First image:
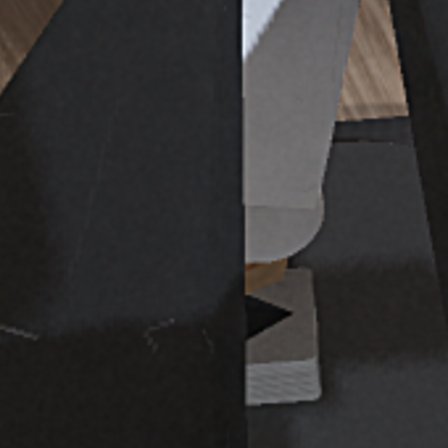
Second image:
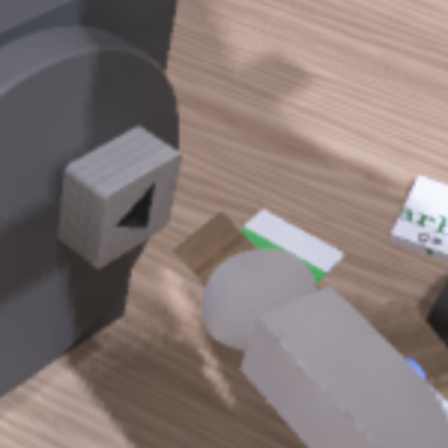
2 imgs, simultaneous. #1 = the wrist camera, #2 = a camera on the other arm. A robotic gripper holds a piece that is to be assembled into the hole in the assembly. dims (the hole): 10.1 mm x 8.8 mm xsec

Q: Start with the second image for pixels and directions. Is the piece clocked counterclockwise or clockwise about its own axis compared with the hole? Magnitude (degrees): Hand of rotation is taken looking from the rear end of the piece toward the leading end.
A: 1° counterclockwise
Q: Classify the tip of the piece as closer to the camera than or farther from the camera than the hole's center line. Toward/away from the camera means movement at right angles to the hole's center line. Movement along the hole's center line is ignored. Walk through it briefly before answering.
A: The second image: leading end at (201, 238), hole at (139, 212)
The first image: leading end at (243, 277), hole at (253, 316)
Let g be the gap along the axis, d the offset away from the second image's camera, and s the offset downward in the second image
s ≈ -2.2 mm
In the second image it looks 9.9 mm out along the axis: 0.89 g + 0.46 d = 9.9
In the first image it looks -0.5 mm across the axis (right is positive): -0.59 d + 0.8 s = -0.5
Solving: g = 12.2 mm, d = -2.1 mm
Final answer: closer
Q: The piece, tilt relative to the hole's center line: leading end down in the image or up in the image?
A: up
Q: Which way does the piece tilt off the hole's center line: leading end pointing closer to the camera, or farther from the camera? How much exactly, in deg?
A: 8° farther
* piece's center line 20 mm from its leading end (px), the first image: (262, 173)
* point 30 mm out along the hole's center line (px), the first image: (230, 169)
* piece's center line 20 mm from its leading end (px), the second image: (283, 326)
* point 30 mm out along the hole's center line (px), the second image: (287, 318)
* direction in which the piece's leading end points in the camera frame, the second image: [-0.48, -0.67, 0.57]
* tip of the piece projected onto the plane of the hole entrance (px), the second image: (142, 196)
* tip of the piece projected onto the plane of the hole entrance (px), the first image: (252, 335)
